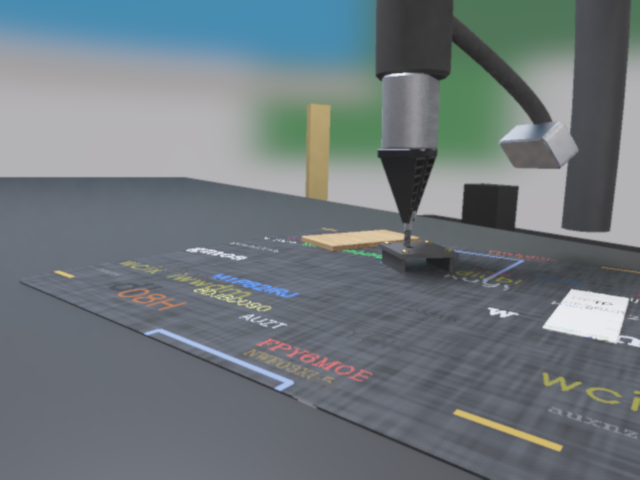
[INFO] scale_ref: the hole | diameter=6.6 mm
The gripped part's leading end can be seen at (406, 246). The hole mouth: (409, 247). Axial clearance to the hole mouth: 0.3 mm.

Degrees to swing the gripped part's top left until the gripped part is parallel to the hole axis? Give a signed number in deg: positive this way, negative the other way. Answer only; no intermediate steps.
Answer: 2
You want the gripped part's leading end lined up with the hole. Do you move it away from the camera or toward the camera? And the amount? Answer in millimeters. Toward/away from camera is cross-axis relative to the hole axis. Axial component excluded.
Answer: Unclear from this view: somewhere between 8.0 mm toward and 10.0 mm away. I'd look again from closer, or from another side.
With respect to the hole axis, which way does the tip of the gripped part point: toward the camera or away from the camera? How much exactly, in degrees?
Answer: Unclear from this view: somewhere between 13° toward and 18° away. I'd look again from closer, or from another side.
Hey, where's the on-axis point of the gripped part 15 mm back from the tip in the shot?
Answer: (408, 227)
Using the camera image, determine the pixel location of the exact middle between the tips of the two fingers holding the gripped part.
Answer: (408, 222)
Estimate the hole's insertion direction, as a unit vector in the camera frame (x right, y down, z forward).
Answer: [-0.03, 0.99, 0.17]
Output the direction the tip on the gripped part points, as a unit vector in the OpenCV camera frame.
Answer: [-0.06, 0.99, 0.15]
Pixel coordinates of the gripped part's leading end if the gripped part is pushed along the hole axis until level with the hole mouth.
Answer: (406, 246)
